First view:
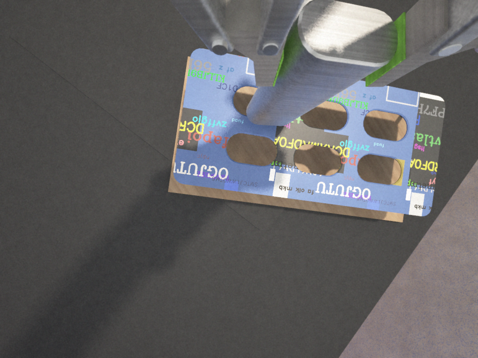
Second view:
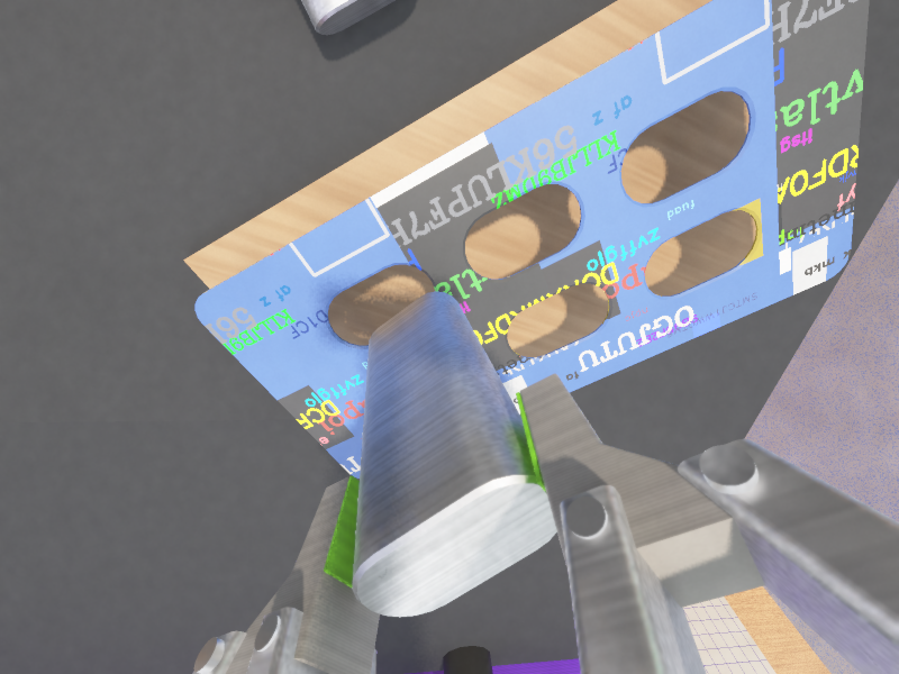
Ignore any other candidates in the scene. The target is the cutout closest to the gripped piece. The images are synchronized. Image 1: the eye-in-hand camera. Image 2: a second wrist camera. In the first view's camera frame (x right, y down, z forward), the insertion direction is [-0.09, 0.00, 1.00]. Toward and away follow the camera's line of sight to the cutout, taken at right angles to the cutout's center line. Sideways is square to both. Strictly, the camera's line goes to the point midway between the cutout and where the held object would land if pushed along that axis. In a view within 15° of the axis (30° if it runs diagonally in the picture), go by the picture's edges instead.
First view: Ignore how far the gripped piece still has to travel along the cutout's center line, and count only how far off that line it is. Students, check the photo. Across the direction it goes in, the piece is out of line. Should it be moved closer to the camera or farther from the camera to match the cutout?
Farther
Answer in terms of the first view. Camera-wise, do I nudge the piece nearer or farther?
farther
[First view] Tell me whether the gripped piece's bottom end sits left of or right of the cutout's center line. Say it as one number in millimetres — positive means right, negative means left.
12.2
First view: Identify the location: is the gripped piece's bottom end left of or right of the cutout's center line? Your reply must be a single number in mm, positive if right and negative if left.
12.2
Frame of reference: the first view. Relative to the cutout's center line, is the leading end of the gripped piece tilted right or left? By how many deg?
5° left
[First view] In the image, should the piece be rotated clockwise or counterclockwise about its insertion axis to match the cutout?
clockwise
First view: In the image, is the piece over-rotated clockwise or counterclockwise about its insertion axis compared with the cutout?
counterclockwise
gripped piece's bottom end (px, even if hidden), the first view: (269, 113)
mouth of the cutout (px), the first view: (258, 102)
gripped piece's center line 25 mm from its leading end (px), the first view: (281, 101)
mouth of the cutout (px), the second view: (381, 308)
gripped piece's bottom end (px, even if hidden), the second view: (415, 331)
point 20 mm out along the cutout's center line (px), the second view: (376, 332)
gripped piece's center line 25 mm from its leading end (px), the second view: (421, 363)
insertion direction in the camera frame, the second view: [-0.08, -0.48, 0.88]
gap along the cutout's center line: 9.0 mm
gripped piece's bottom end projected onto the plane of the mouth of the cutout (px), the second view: (415, 320)
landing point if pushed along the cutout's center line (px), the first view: (267, 116)
